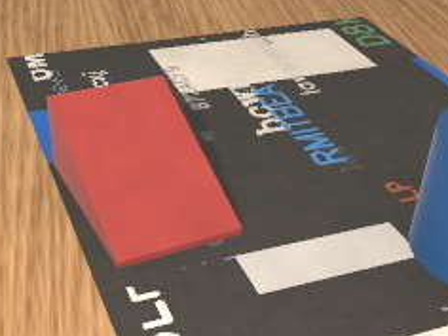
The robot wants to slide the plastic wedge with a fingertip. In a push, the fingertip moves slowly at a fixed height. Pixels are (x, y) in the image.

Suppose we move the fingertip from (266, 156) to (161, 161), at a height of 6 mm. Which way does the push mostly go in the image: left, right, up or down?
left

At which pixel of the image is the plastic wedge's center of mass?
(132, 161)

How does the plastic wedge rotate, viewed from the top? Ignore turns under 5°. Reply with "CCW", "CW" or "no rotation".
CCW
